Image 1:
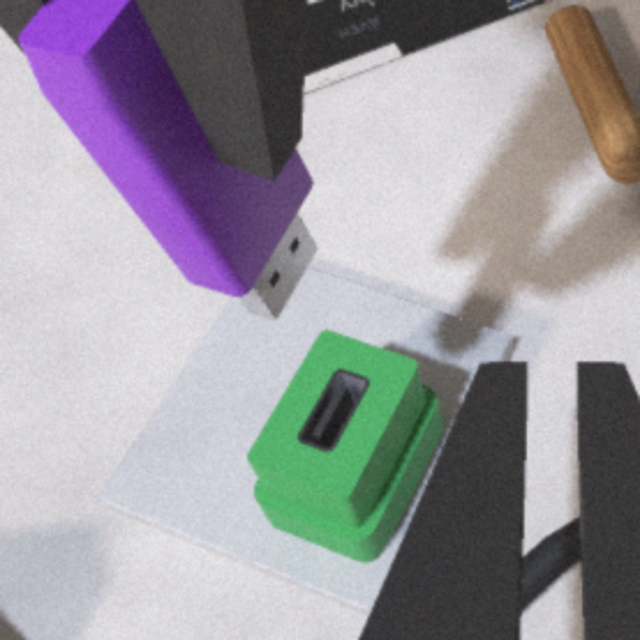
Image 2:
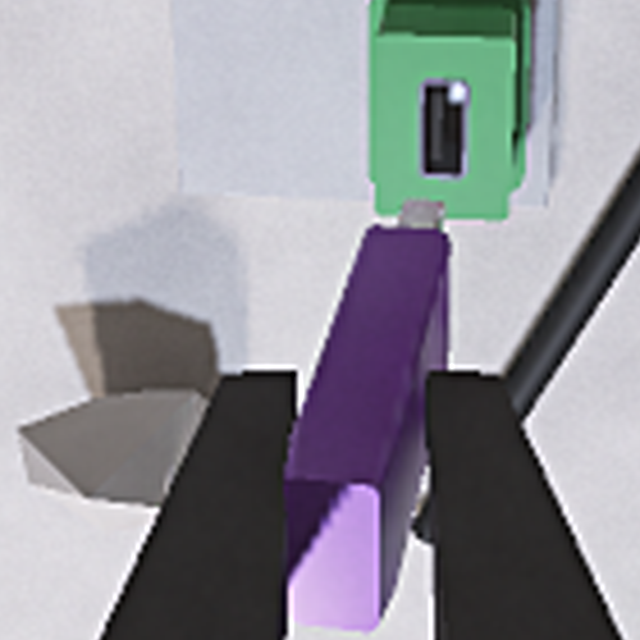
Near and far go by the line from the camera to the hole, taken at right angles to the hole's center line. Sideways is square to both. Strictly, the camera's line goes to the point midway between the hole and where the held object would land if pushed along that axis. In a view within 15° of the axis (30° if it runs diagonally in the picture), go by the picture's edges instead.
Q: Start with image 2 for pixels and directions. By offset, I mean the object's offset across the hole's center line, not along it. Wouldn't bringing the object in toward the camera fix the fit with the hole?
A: No
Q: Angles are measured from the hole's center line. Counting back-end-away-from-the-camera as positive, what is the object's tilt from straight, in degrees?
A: 4 degrees
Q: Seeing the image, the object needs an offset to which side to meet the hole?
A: The right
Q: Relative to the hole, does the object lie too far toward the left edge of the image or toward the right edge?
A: It lies too far toward the left edge.
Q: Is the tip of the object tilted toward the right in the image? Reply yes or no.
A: yes
